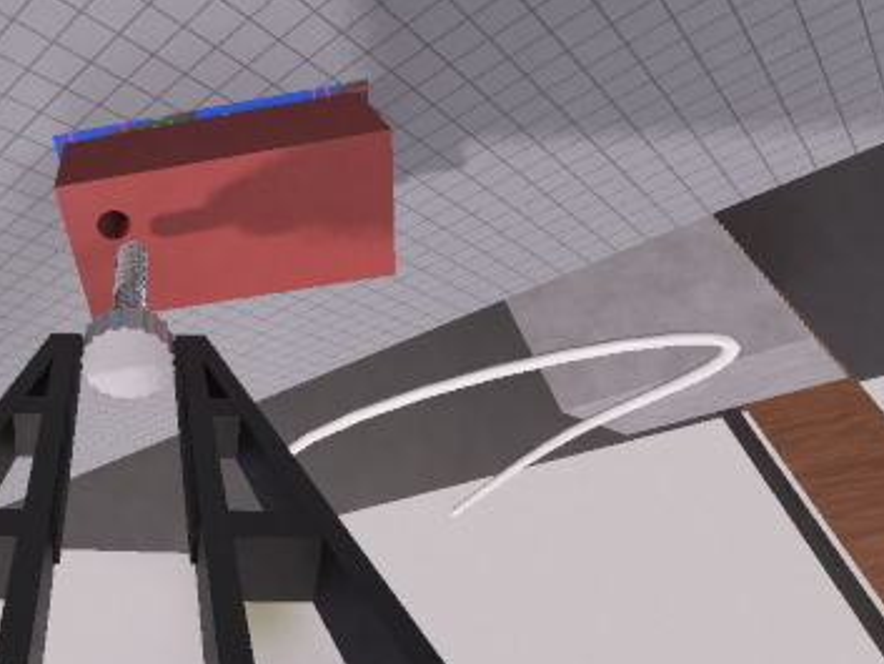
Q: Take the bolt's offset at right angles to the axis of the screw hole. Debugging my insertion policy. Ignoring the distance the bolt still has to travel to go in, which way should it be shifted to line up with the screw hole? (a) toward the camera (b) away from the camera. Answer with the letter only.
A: a
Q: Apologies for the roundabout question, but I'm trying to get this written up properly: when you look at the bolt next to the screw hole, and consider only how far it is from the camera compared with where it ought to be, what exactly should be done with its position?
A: Move it closer to the camera
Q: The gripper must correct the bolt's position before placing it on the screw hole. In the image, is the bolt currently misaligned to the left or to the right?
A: To the right
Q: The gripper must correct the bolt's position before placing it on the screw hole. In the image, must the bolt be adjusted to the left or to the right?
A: To the left
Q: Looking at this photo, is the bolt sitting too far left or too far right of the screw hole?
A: It's sitting too far right.
